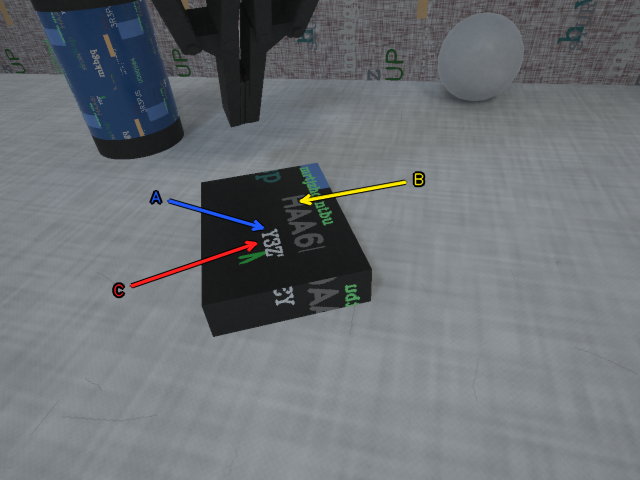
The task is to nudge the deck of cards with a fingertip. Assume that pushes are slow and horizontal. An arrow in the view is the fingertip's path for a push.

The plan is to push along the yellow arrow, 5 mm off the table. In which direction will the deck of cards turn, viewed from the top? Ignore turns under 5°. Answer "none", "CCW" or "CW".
CCW

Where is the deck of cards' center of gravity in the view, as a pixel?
(274, 234)
